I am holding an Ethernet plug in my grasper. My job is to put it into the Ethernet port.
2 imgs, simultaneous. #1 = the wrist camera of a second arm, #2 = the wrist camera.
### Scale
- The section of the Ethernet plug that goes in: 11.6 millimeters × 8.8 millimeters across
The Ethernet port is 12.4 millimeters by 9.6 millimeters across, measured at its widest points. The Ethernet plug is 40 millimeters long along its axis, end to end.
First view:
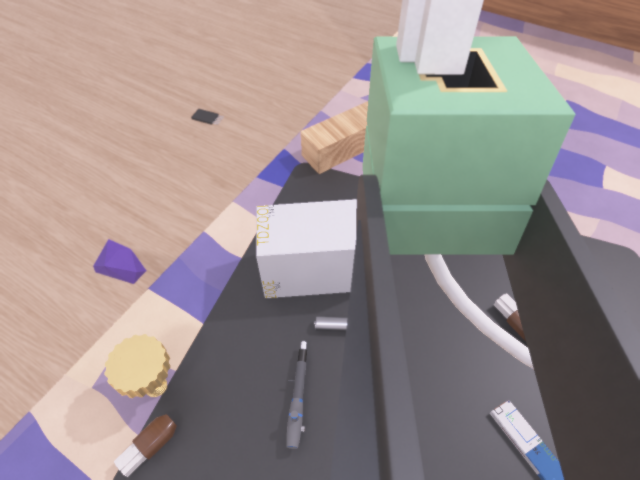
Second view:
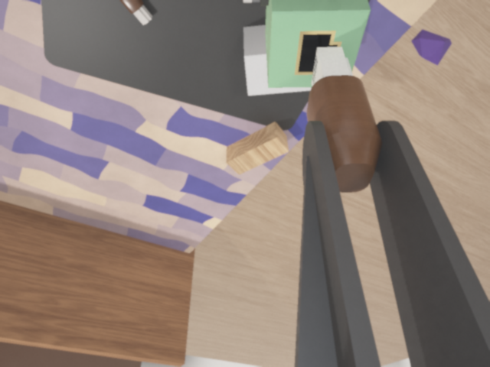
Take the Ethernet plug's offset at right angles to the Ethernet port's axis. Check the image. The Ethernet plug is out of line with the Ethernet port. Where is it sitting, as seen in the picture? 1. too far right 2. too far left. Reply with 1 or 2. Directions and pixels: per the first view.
2
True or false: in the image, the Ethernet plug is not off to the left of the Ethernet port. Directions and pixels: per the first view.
False
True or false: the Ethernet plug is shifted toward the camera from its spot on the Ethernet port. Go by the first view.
False
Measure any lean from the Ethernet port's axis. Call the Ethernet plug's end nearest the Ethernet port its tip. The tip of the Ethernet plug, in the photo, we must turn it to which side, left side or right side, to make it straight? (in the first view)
right
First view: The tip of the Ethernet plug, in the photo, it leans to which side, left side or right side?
left
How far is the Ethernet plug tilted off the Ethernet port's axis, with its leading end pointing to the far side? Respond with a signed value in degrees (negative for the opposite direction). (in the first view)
5
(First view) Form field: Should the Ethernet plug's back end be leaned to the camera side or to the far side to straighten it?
The back end should be leaned 5° to the far side.
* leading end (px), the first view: (433,54)
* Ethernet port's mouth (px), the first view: (462,68)
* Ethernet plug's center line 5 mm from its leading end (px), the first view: (440,22)
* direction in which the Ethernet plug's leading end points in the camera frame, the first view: [0.00, 0.65, 0.76]
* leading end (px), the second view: (325,65)
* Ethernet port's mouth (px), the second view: (313,54)
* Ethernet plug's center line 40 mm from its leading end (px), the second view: (351,177)
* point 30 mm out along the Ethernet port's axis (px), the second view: (327,139)
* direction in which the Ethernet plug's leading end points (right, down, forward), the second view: [0.01, -0.79, 0.62]
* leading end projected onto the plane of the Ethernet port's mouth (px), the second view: (325,63)
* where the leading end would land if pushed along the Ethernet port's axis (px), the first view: (433,58)
